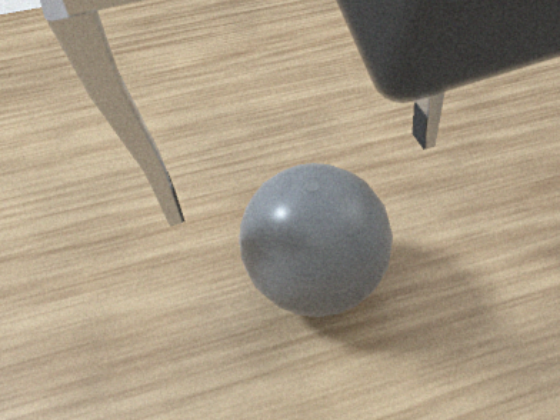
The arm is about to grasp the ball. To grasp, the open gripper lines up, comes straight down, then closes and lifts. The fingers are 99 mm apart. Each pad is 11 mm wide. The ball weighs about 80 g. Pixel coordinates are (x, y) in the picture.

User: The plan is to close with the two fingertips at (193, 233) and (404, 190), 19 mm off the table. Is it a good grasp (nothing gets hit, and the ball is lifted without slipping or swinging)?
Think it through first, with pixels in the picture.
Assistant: Way in: clear.
The fingers overlap it by 32 mm from their tips.
They only catch its edge, so the first finger pushes it aside.
Answer: No.
